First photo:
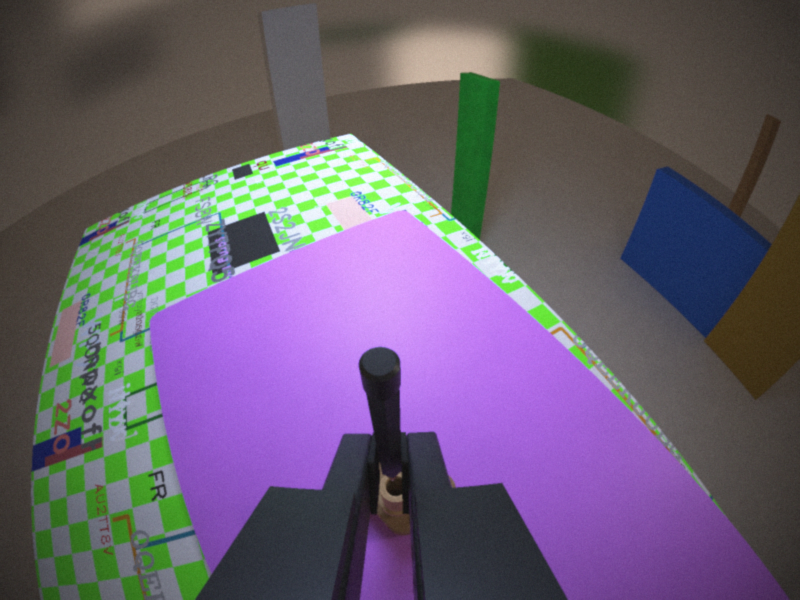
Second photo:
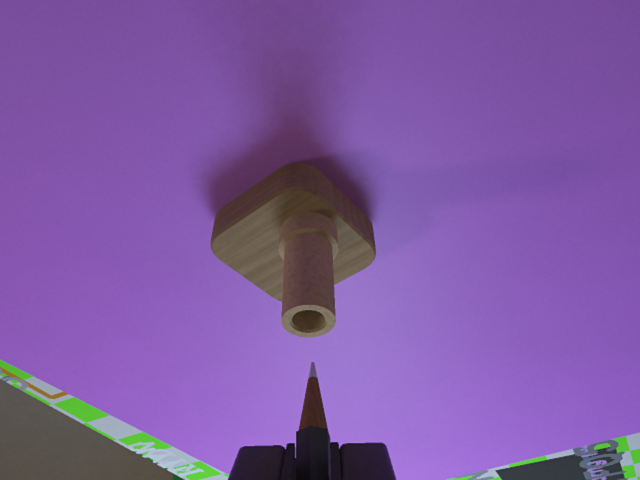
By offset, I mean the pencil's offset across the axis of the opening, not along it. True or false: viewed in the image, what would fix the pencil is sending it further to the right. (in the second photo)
False
